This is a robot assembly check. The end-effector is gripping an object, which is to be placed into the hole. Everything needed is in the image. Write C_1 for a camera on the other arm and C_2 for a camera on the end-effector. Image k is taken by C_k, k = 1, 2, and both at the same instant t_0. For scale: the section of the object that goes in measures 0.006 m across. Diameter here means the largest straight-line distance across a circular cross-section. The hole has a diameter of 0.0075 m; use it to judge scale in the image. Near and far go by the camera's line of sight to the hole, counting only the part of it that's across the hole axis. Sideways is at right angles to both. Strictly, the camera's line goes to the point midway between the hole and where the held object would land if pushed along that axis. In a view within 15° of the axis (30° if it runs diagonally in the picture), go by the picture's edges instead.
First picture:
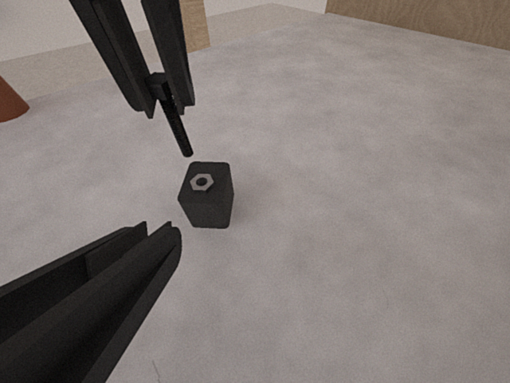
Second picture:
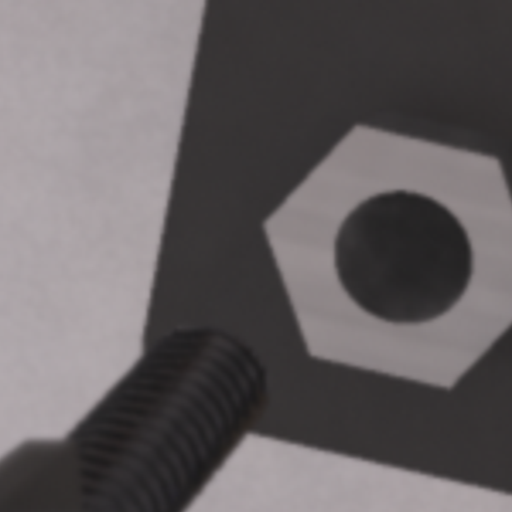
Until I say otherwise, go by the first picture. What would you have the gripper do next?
Swing the object's tail end 6° away from the viewer, pivoting on its tip. Shift the object 1.9 mm to the right and 0.9 mm toward the viewer. Then slide it straight in.
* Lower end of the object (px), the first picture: (188, 153)
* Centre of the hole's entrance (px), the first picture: (201, 181)
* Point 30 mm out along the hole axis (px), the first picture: (188, 143)
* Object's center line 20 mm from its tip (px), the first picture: (175, 123)
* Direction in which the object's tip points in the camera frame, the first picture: [-0.01, 0.52, 0.85]
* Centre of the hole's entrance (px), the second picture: (403, 257)
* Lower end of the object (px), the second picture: (207, 381)
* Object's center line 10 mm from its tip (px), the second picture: (122, 478)
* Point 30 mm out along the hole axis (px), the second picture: (197, 438)
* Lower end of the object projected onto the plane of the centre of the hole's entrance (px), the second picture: (365, 250)
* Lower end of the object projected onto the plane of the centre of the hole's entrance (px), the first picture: (198, 181)
